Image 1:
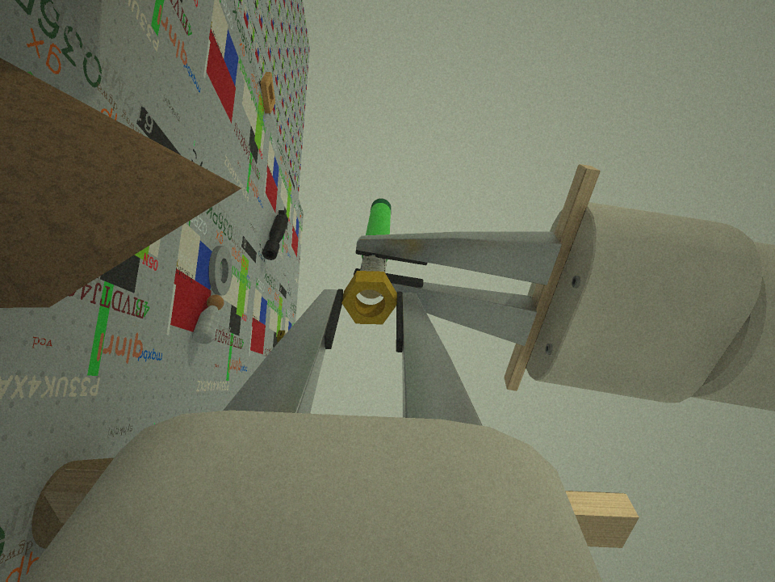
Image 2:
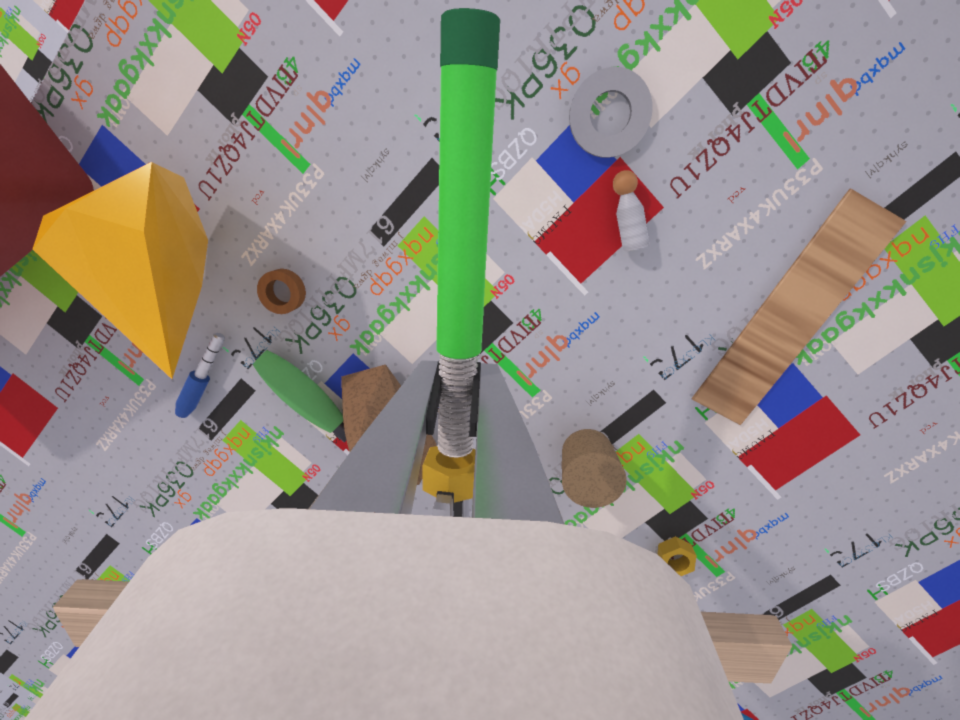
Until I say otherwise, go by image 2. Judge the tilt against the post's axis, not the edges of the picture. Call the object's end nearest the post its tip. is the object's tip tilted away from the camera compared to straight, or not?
yes
